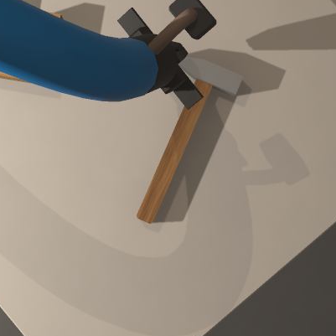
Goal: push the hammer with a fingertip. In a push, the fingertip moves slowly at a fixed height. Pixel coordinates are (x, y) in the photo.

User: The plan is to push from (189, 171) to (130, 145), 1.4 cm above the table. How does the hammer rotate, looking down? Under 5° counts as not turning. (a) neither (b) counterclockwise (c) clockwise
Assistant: c
